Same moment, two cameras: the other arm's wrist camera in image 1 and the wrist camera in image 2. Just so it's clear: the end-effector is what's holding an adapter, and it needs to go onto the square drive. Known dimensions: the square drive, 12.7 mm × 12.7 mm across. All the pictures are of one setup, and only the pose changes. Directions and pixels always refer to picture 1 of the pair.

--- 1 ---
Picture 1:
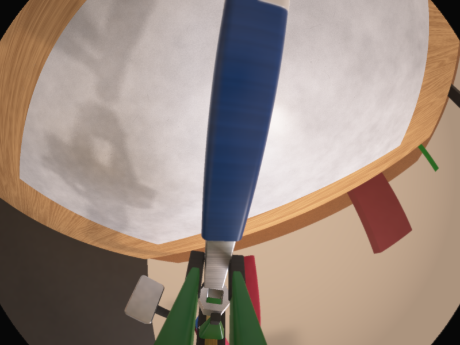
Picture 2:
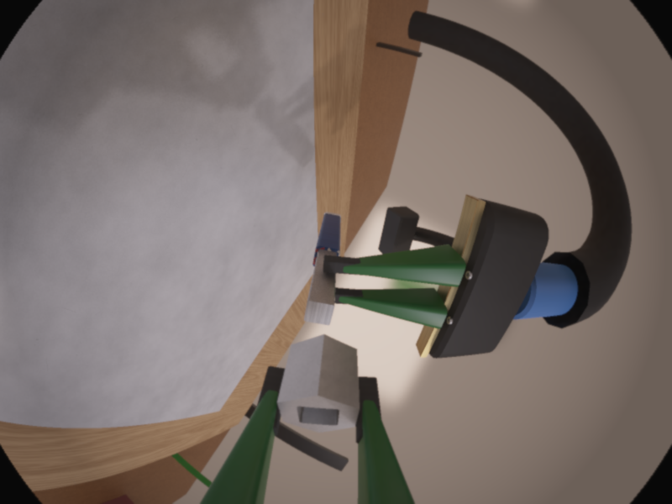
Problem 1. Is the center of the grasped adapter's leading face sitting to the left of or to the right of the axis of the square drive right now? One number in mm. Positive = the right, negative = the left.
3
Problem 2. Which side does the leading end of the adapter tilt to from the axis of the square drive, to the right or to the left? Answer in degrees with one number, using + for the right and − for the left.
0

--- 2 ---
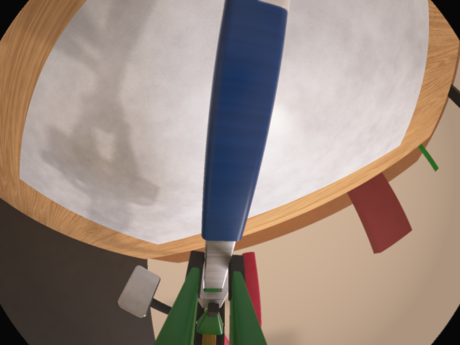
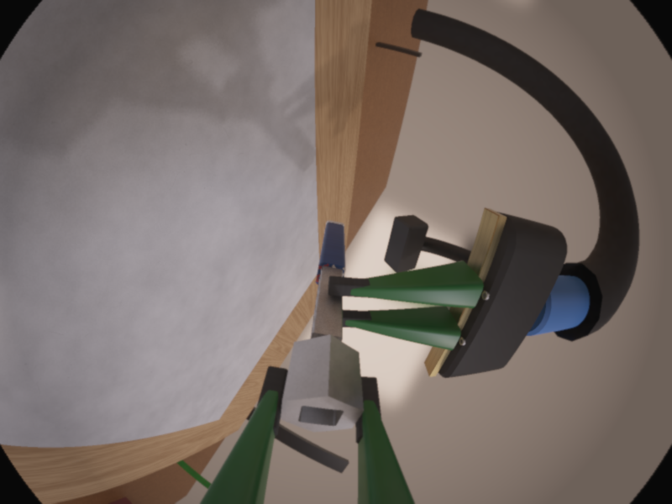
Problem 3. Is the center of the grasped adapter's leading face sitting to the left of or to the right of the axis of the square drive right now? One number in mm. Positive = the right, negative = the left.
0
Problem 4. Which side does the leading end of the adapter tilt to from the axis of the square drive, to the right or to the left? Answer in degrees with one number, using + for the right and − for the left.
0

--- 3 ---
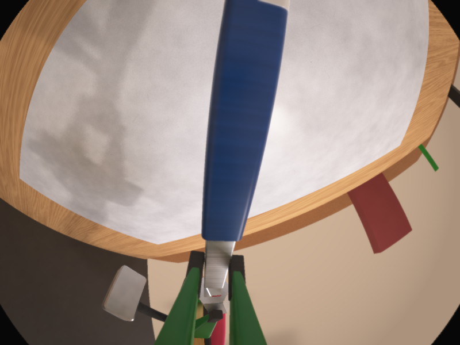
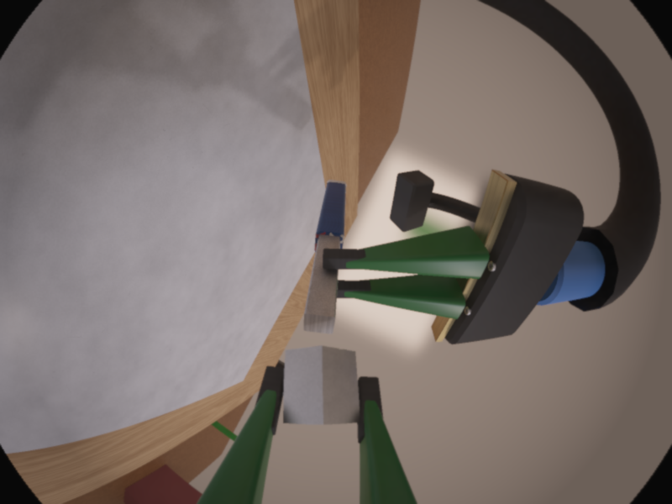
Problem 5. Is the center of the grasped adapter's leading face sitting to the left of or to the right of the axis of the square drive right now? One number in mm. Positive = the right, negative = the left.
0
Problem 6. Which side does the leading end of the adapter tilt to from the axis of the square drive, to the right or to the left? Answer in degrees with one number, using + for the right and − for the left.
-14

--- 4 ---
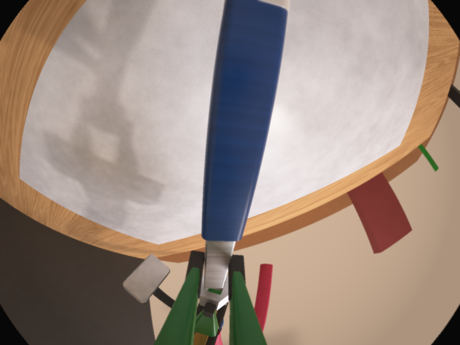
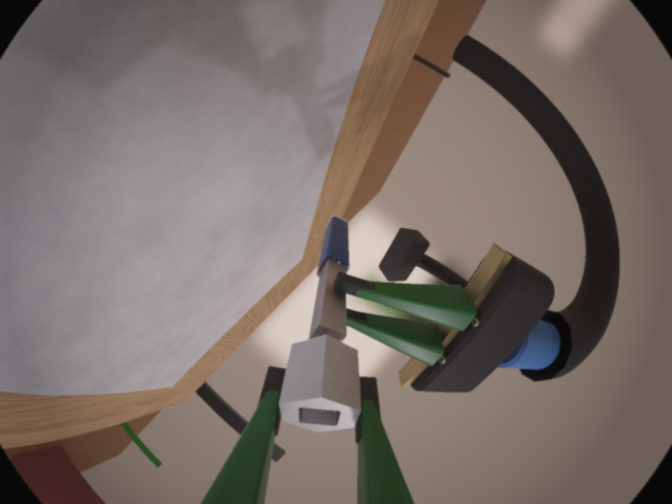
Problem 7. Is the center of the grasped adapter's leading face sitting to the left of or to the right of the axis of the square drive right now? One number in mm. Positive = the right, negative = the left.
2
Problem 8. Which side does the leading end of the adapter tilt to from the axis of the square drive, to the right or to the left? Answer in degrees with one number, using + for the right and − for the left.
0
